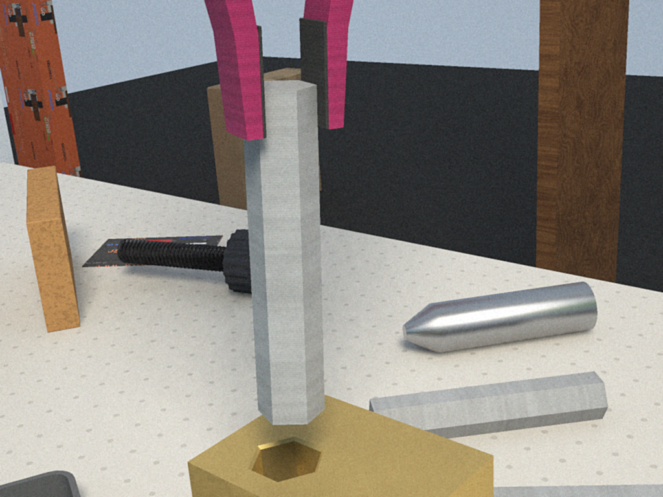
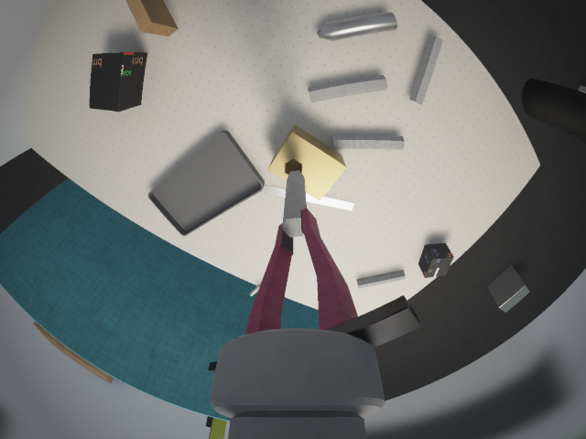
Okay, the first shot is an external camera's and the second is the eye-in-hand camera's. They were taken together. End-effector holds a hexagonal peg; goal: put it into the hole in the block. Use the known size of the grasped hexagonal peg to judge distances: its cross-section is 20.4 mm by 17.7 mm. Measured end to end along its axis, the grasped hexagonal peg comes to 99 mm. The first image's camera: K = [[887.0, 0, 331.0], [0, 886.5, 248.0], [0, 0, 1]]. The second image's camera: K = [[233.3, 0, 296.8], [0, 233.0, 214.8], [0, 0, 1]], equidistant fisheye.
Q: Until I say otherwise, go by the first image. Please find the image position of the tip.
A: [291, 409]

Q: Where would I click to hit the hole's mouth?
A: [286, 458]

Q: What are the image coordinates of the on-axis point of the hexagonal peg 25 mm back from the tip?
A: [288, 335]

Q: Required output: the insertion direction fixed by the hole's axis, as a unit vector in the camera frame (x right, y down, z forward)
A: [0.07, 0.94, 0.34]

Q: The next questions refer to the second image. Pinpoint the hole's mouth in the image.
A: [293, 168]

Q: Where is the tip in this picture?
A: [295, 178]

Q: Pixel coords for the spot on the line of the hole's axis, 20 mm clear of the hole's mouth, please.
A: [292, 174]

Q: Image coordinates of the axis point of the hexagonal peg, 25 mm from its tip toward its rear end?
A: [295, 187]

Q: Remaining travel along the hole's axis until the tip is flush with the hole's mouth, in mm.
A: 20.0 mm

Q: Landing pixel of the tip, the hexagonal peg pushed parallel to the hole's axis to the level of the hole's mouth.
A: [296, 171]

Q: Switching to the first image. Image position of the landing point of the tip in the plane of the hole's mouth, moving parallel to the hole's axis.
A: [296, 465]

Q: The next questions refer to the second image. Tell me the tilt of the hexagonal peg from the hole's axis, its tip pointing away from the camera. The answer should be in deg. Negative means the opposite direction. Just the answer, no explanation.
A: 1

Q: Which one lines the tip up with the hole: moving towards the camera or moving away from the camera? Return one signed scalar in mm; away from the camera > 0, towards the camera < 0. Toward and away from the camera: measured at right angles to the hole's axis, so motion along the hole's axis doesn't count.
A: -3.2

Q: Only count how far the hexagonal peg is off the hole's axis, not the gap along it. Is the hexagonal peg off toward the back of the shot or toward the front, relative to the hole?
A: Toward the back

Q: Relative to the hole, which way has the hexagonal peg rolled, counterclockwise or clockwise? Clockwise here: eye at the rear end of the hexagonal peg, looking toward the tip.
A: Clockwise

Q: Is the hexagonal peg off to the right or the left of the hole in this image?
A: The right

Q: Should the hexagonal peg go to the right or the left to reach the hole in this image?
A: The left
